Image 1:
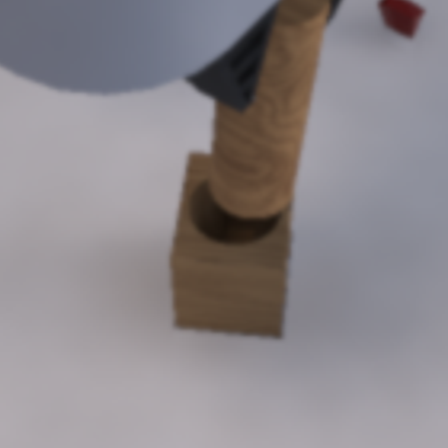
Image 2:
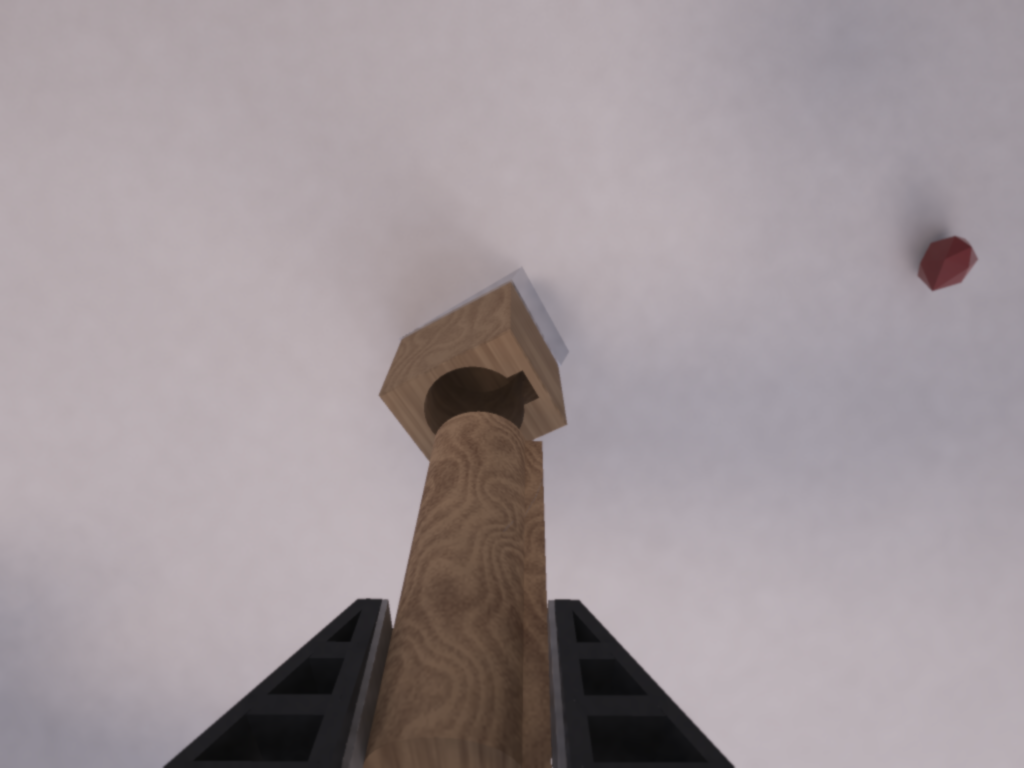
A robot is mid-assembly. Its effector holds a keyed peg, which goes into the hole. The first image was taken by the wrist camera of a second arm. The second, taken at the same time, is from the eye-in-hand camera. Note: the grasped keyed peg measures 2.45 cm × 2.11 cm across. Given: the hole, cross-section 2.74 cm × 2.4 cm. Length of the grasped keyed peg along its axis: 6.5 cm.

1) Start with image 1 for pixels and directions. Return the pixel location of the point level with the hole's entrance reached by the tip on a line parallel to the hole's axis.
[251, 208]

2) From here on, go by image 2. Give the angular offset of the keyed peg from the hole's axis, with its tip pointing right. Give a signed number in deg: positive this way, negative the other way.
0.8

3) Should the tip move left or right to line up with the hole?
left

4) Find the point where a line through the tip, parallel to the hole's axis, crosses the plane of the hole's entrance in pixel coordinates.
[482, 423]

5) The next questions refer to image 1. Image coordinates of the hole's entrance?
[235, 207]

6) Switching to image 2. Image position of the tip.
[480, 449]

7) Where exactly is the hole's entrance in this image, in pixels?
[474, 411]

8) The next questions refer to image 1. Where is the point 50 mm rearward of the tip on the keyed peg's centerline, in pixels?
[270, 41]

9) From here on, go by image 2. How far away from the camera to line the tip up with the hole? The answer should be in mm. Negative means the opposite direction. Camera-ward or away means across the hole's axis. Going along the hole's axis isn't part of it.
-3

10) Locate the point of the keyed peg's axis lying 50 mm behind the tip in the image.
[456, 663]

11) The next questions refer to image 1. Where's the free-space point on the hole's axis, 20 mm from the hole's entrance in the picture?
[235, 155]

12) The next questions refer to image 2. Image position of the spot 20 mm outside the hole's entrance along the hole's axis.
[468, 461]

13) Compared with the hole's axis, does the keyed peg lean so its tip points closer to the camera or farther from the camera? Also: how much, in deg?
closer, 5.0 degrees

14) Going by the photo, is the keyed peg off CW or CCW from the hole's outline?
It's off 28.9° CW.

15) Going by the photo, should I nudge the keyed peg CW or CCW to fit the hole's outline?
Nudge it 28.9° CCW.

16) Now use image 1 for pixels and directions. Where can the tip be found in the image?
[251, 182]
